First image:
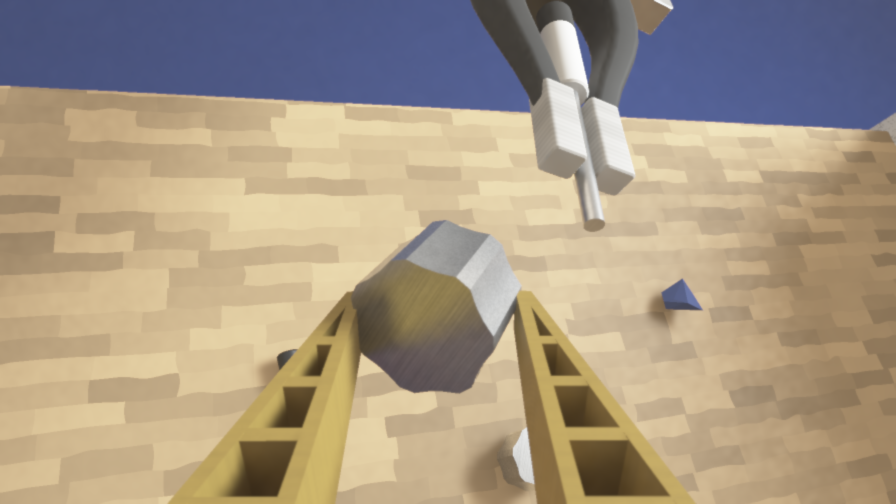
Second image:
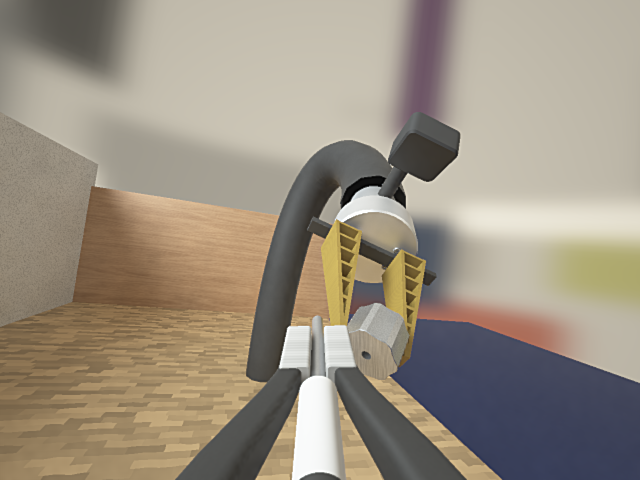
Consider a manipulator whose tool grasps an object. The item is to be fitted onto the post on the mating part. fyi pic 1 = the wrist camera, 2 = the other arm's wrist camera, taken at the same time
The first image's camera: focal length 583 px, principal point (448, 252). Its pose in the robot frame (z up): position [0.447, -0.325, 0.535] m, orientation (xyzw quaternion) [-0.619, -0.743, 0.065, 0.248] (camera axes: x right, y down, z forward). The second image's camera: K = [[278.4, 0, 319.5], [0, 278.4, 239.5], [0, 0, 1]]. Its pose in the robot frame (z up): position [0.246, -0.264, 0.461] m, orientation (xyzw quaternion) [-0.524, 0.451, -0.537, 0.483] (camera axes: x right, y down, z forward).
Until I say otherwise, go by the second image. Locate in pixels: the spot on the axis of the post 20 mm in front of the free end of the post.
(317, 304)

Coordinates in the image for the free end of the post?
(317, 320)

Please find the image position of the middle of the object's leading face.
(366, 355)

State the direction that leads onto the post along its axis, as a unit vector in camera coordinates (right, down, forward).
[0.01, 0.16, -0.99]

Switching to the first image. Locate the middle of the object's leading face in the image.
(456, 282)

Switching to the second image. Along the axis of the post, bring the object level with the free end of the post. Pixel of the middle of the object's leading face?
(369, 366)

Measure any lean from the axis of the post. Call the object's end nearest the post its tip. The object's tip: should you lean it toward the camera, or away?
toward

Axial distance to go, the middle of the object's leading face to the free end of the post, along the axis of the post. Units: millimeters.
9.0 mm

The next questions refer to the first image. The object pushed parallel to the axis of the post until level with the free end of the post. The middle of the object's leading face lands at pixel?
(455, 252)

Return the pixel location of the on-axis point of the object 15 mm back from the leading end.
(432, 312)

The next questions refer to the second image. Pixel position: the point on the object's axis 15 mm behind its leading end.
(376, 335)

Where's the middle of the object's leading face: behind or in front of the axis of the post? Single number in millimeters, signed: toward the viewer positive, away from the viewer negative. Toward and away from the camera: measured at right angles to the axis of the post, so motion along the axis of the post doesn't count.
-27.3

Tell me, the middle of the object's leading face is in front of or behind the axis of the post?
Behind

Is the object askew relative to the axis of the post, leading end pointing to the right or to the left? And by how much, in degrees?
33° left

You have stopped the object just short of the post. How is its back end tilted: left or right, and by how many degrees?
Right, 33°

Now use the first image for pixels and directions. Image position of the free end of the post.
(594, 225)
